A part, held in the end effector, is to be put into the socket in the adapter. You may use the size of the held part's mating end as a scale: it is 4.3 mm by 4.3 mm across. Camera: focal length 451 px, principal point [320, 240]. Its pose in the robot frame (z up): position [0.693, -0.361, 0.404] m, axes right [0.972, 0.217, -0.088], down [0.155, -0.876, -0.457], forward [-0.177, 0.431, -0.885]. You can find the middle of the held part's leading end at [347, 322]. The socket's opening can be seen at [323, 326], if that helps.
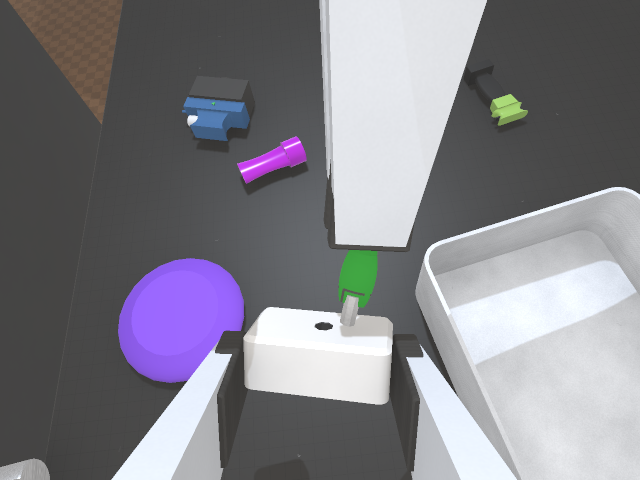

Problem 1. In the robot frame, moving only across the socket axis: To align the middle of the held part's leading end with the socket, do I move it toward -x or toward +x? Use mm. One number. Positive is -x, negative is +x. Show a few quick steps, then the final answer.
Move to the right ≈ -6.9 mm, along [0.98, 0.17, -0.07]
Move further from the camera ≈ 2.7 mm, along [-0.16, 0.65, -0.74]
x: -6.9 × 0.98 + 2.7 × -0.16 = -7.2 mm
Answer: 7.2
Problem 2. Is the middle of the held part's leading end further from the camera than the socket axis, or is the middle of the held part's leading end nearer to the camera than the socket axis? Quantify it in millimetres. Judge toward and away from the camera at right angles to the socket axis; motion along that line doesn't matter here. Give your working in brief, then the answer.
Tip at [347, 322], socket at [323, 326]
Gap along the axis ≈ 2.7 mm
Pushed straight in, it lands at [346, 331]
Its miss has a component of 4.1 px nearer to the camera
Scale that way ≈ 1.49 px/mm
Offset = 4.1 / 1.49 = 2.8 mm
Answer: Nearer, 2.8 mm
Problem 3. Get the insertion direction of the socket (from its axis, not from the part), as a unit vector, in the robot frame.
[0.09, -0.74, -0.67]
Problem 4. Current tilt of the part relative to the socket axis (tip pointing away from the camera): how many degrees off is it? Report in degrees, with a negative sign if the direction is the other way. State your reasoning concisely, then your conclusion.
If it were straight, the part would be seen about 65° from end-on
It's seen about 62° from end-on
Its back end leans 65 - 62 = 3° nearer to the camera, so its tip points further from the camera
Answer: 3
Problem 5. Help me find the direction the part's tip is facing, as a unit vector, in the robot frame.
[-0.09, -0.72, -0.69]
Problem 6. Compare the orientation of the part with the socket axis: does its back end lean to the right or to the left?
Right
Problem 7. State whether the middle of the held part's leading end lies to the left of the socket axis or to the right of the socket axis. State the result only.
Right
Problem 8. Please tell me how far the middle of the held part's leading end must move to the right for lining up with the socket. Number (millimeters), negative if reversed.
-6.9
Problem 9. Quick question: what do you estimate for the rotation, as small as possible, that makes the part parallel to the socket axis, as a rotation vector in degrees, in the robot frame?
[-2, -7, 7]
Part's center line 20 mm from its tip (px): [361, 260]
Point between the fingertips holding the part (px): [363, 235]
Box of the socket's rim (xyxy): [315, 322, 332, 330]
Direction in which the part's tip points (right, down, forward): [-0.18, 0.93, 0.32]
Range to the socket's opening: 13.8 cm
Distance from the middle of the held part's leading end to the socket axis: 7.4 mm
